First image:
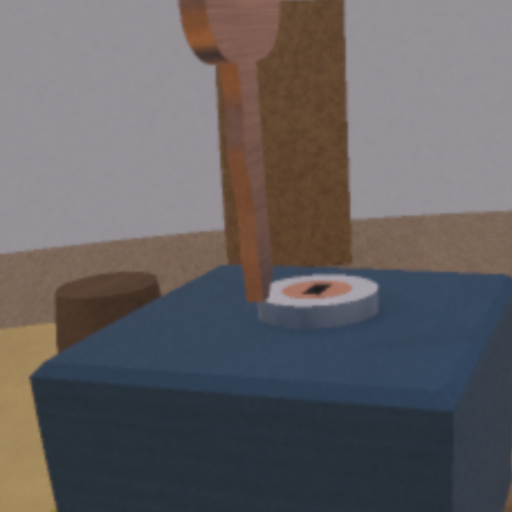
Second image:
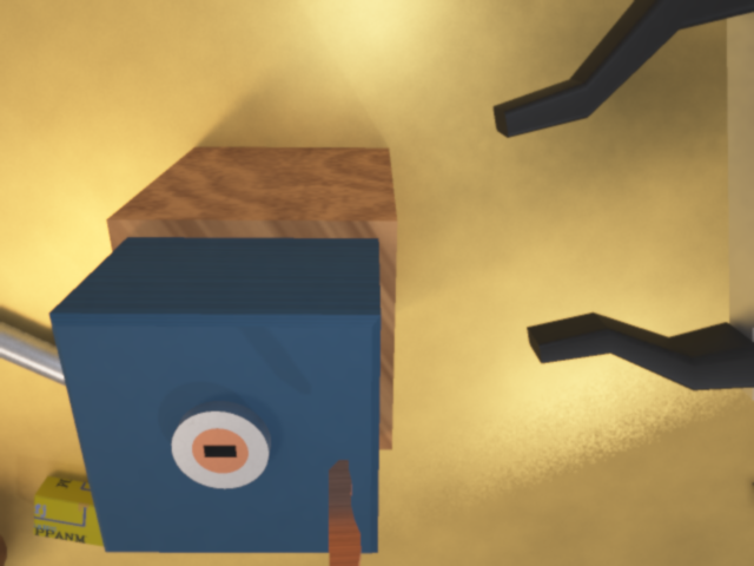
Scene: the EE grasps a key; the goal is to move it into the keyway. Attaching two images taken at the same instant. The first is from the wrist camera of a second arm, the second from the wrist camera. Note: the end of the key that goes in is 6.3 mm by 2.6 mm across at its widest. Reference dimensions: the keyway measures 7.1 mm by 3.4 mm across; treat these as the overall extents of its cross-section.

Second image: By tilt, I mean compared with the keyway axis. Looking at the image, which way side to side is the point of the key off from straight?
Left

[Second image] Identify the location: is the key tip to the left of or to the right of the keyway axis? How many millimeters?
26.3 mm right

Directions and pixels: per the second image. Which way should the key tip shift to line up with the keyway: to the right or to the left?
left

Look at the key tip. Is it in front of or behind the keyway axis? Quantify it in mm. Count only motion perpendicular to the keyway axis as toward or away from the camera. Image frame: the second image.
7.0 mm in front

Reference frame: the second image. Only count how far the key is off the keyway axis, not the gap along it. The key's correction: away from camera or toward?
Away from the camera.

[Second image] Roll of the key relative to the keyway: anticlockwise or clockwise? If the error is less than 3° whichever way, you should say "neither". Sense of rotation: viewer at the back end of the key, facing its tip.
neither

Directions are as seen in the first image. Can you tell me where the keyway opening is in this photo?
[317, 289]

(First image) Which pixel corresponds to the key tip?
[257, 300]

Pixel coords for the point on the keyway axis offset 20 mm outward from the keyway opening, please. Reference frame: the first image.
[311, 174]

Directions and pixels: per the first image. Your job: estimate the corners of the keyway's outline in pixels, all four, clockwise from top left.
[300, 294], [315, 284], [333, 284], [319, 295]

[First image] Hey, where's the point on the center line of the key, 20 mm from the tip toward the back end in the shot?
[244, 159]

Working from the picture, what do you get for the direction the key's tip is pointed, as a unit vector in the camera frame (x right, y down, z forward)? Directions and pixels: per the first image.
[0.03, 0.91, 0.42]

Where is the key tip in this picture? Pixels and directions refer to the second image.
[343, 464]

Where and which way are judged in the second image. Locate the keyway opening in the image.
[220, 451]

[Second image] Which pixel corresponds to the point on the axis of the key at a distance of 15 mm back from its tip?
[345, 518]

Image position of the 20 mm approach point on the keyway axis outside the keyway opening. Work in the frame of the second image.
[196, 521]

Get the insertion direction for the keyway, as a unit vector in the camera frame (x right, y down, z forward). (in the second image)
[0.00, -0.42, 0.91]

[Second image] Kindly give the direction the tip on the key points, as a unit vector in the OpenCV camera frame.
[-0.07, -0.41, 0.91]

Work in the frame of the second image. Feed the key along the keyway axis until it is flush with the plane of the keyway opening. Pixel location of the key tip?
[344, 446]

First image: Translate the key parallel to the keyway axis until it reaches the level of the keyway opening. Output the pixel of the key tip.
[260, 338]

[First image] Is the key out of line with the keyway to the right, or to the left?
left

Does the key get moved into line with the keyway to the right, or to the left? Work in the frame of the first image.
right
